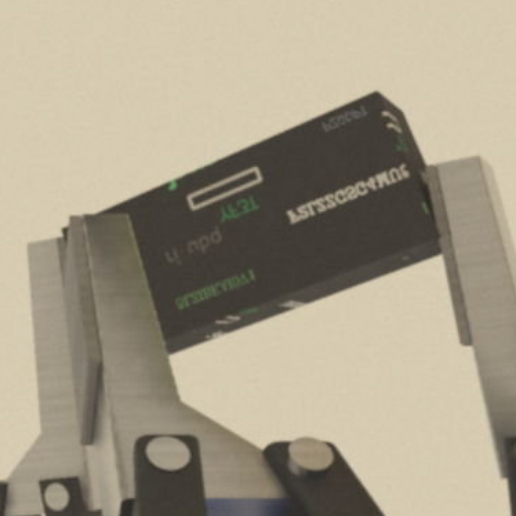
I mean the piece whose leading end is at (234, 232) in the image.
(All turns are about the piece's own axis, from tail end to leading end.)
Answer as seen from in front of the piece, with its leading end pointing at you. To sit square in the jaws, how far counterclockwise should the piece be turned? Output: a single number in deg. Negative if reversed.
-12

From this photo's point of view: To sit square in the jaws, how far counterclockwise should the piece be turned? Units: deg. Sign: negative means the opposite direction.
-12

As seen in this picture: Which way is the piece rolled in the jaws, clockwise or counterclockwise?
Counterclockwise
